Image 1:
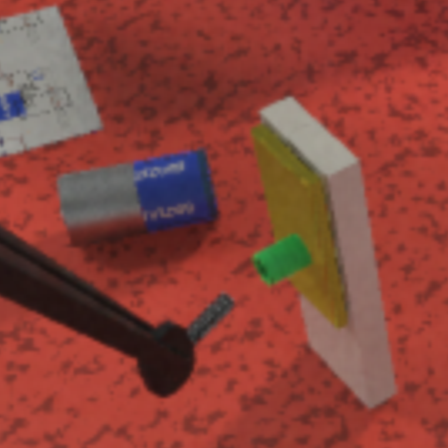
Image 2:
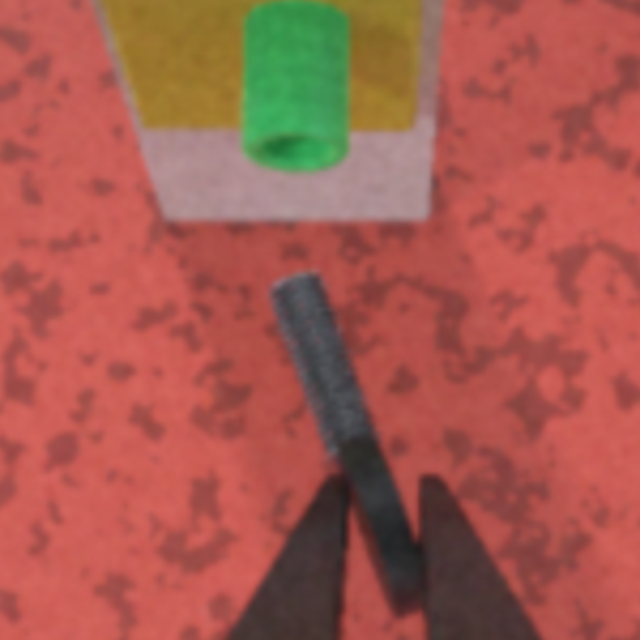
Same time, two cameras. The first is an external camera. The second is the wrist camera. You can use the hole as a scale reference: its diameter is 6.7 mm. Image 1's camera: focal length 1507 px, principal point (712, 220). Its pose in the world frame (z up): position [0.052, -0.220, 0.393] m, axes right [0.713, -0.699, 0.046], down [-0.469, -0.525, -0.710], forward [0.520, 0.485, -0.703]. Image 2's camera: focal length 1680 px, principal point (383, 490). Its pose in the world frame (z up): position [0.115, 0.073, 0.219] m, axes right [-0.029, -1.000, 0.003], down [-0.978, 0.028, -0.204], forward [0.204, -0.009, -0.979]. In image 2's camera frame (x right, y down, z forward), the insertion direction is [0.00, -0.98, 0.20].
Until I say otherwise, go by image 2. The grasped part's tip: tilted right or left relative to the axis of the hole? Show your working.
Tip at (294, 283)
30 mm back along its center line: (398, 568)
If it were straight, that would be at (290, 586)
The difference has a component of 107.6 px right
At about 10.55 px/mm, that's 107.6 / 10.55 = 10.2 mm
Its rear end leans asin(10.2 / 30) = 20° that way, so its tip points left
Answer: Left

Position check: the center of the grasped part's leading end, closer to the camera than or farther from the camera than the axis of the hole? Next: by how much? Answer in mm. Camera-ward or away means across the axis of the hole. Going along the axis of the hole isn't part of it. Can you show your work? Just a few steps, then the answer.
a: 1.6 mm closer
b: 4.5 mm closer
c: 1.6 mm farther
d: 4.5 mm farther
Image 2: tip at (294, 283), hole at (295, 153)
Image 1: tip at (228, 299), hole at (261, 270)
Let g be the gap along the axis, d the offset away from image 2's camera, and s the offset to the right in image 2
s ≈ 0.0 mm
In image 2 it looks 12.5 mm out along the axis: 0.92 g + 0.39 d = 12.5
In image 1 it looks 2.9 mm across the axis (down is positive): 0.64 d + 0.77 s = 2.9
Solving: g = 11.7 mm, d = 4.5 mm
Answer: d
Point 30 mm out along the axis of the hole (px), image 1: (167, 320)
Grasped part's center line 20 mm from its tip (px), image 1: (181, 346)
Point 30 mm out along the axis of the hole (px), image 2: (292, 455)
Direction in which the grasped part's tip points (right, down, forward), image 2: [-0.34, -0.92, 0.17]
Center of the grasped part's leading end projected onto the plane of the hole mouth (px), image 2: (295, 171)
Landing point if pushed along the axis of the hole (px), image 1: (263, 280)

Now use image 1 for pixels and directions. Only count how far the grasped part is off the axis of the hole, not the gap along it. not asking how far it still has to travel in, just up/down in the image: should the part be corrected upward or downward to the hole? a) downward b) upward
b

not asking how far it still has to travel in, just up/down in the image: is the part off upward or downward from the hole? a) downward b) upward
a
